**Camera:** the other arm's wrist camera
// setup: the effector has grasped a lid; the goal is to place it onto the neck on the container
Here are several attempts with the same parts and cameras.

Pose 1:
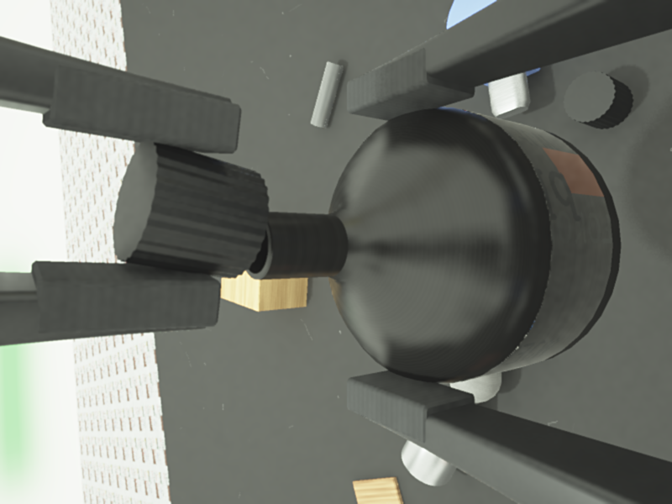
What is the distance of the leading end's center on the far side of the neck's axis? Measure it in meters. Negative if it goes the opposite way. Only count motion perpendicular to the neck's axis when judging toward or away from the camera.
-0.0027
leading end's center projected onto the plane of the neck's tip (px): [262, 224]
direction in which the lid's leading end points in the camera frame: [0.77, 0.18, 0.61]
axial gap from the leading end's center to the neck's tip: 0.0043 m

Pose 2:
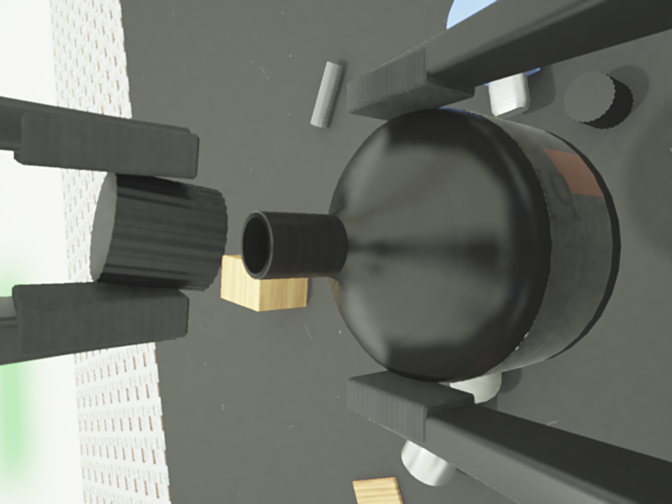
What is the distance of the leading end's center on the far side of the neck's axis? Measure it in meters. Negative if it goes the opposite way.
0.0066
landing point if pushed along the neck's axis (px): [238, 240]
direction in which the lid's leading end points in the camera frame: [0.81, 0.13, 0.56]
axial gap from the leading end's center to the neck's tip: 0.0064 m

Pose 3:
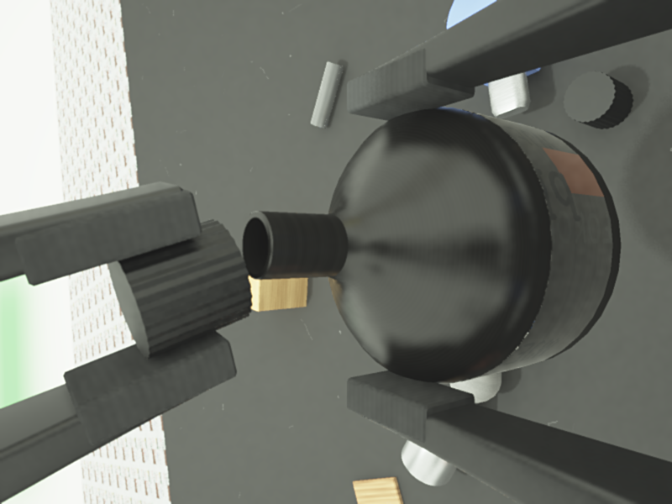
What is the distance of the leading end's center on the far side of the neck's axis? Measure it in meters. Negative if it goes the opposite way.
0.0034
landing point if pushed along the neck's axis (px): [246, 268]
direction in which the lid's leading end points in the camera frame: [0.80, -0.30, 0.51]
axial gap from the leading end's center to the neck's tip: 0.0038 m
